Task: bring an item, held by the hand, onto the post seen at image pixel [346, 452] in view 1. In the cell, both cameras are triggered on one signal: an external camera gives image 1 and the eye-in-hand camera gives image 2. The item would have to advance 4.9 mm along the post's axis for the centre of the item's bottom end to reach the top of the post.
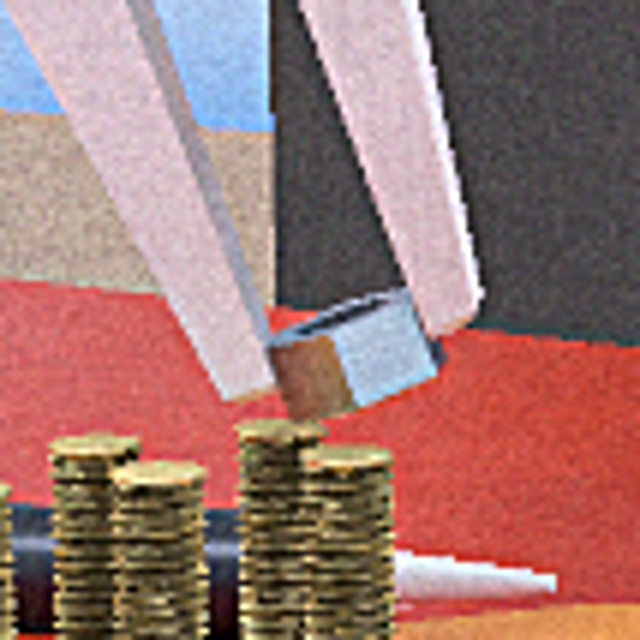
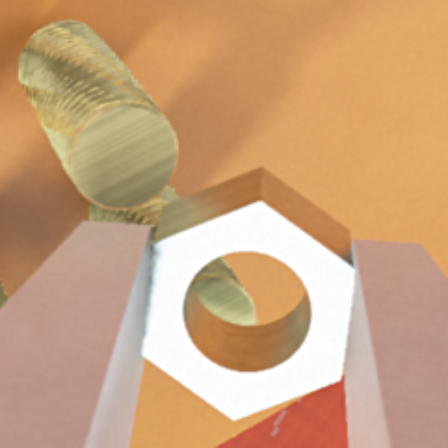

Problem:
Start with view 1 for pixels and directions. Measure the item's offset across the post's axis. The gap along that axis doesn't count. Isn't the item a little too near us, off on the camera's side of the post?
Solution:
No
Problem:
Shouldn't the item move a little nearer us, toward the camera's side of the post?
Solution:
Yes
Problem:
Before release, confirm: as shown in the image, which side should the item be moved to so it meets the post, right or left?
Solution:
Left
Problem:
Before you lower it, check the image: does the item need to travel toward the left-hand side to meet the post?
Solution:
Yes
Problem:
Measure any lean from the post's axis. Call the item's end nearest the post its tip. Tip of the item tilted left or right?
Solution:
Right
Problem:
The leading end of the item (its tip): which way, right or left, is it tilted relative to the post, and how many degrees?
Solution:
Right, 19°
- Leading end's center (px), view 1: (370, 393)
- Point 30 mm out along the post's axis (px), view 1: (340, 160)
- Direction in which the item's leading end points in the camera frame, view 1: [0.33, 0.92, 0.22]
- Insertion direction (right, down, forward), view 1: [0.01, 0.97, 0.23]
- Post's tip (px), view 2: (206, 329)
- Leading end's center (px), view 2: (249, 267)
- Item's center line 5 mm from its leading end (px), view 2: (248, 293)
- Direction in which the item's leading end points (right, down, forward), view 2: [0.06, -0.16, 0.99]
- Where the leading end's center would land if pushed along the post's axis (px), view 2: (233, 245)
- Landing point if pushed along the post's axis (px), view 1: (371, 439)
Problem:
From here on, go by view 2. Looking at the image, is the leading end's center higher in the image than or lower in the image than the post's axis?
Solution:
Higher
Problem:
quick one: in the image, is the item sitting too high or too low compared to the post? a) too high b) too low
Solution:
a
